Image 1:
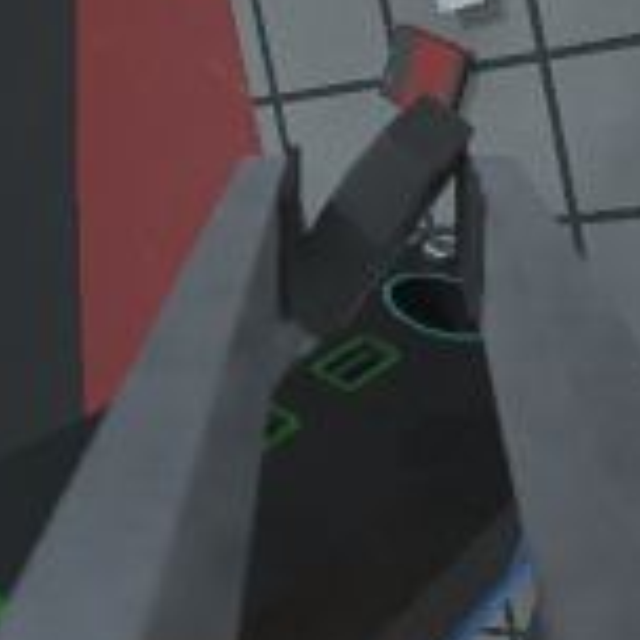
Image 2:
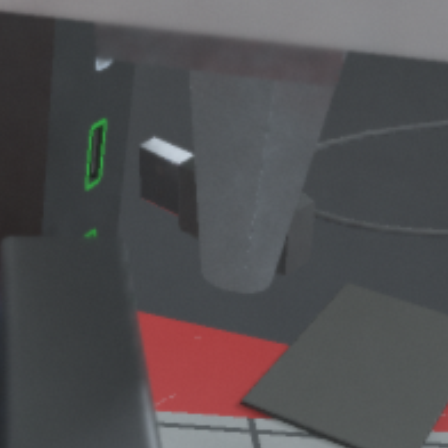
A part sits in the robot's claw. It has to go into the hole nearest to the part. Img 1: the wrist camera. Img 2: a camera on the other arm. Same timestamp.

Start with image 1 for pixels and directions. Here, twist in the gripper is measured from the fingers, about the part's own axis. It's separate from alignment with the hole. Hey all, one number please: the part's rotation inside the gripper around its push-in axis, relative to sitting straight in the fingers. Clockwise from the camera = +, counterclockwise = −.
25°

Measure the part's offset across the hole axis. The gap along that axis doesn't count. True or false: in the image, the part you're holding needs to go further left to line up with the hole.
True

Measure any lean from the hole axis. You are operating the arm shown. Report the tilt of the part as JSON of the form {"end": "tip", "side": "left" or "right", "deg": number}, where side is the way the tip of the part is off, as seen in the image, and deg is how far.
{"end": "tip", "side": "left", "deg": 16}

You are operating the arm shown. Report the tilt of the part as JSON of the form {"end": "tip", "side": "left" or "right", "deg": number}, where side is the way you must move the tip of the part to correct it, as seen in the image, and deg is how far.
{"end": "tip", "side": "right", "deg": 16}

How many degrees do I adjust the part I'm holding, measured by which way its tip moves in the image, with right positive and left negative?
16°

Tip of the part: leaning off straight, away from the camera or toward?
Away

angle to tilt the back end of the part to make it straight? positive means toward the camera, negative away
-9°

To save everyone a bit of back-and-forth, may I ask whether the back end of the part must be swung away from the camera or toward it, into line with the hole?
Away

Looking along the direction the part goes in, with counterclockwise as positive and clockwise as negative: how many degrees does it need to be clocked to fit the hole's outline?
-12°

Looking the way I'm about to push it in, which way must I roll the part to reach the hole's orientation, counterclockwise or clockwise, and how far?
Clockwise, 12°.

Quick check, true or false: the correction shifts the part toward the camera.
False
